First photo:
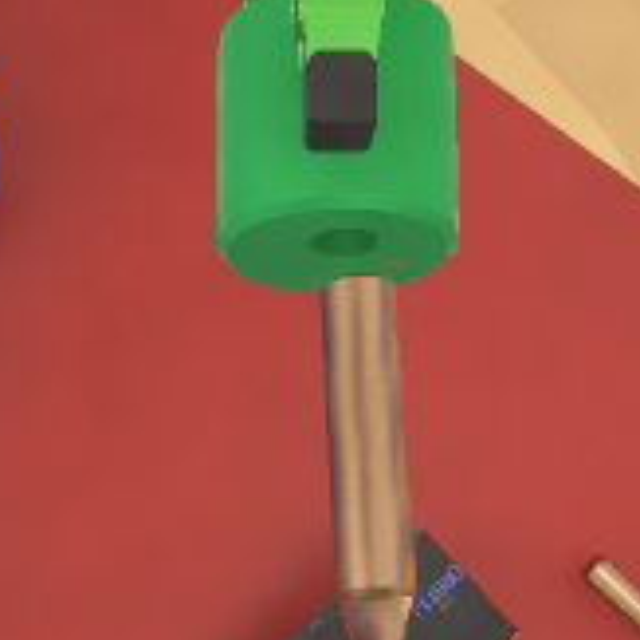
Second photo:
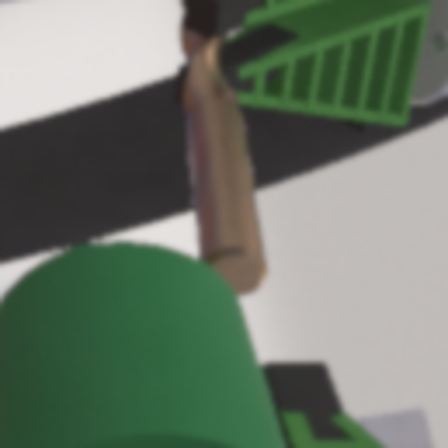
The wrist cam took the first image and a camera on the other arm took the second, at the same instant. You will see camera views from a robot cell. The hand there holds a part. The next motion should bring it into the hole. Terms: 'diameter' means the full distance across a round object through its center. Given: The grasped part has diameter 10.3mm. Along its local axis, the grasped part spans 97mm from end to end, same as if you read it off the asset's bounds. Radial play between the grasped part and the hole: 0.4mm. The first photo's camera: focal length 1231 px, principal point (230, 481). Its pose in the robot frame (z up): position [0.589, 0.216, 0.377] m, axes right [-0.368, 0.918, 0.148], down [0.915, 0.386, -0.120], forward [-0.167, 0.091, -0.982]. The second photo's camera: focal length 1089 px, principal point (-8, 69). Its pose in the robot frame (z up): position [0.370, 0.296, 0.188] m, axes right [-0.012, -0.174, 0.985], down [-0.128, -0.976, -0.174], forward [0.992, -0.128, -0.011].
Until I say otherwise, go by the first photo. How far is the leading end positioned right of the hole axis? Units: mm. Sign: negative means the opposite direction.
2
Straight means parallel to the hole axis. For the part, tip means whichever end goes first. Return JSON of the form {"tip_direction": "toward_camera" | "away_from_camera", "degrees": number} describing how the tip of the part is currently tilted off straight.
{"tip_direction": "away_from_camera", "degrees": 5.8}
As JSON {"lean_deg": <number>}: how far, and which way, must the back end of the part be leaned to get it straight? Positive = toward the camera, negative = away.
{"lean_deg": -5.8}
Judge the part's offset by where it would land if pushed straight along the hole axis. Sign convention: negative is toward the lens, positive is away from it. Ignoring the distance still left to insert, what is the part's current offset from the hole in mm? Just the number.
-15
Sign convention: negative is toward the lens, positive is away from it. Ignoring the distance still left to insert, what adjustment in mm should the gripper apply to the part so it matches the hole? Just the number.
15
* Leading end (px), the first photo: (357, 286)
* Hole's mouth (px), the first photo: (345, 242)
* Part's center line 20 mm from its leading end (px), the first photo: (365, 424)
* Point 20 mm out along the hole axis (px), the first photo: (346, 371)
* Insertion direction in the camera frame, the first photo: [0.01, -0.98, 0.20]
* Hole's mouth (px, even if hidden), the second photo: (148, 333)
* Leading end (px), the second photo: (234, 277)
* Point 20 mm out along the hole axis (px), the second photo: (132, 246)
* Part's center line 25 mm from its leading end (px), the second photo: (222, 179)
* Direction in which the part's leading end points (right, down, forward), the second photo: [-0.10, 0.51, -0.86]
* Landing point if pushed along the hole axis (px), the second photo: (251, 332)
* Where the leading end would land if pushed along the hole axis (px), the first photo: (356, 202)
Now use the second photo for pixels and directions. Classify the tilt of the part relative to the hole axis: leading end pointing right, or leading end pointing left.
Left
